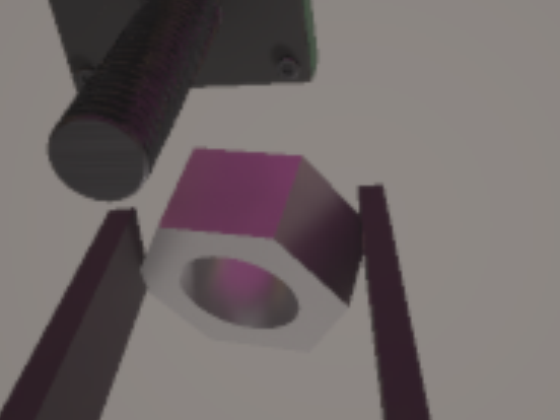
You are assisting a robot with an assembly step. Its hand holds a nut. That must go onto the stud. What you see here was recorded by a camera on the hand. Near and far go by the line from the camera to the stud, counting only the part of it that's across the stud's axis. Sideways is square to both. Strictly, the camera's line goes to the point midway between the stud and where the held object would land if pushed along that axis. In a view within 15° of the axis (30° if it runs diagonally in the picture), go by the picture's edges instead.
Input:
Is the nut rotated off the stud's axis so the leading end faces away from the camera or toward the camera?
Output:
Toward
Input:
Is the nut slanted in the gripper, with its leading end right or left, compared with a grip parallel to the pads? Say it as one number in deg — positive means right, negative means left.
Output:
17
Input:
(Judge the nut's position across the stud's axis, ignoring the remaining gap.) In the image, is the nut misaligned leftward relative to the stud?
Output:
No
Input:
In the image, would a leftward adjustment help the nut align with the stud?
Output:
Yes
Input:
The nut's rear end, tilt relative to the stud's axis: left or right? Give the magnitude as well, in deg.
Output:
Left, 1 degree
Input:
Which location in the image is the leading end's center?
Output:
[267, 214]
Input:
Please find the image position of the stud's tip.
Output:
[96, 161]
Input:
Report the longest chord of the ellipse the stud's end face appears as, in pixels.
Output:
100 px
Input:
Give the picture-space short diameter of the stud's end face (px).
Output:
76 px
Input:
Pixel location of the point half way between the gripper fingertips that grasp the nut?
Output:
[252, 231]
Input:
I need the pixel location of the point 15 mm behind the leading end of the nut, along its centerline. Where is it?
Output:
[242, 284]
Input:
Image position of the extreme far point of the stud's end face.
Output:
[85, 196]
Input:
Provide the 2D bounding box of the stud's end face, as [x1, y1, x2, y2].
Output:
[49, 119, 144, 200]
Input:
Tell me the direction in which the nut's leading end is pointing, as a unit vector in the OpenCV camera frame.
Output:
[0.22, -0.77, 0.60]
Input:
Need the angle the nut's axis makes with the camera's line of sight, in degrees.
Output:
54 degrees
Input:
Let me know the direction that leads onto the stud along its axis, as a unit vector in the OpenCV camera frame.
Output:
[0.07, -0.59, 0.80]
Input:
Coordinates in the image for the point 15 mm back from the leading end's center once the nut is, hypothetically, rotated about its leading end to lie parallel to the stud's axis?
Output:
[253, 268]
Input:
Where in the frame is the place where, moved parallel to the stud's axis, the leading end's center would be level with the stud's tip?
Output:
[278, 171]
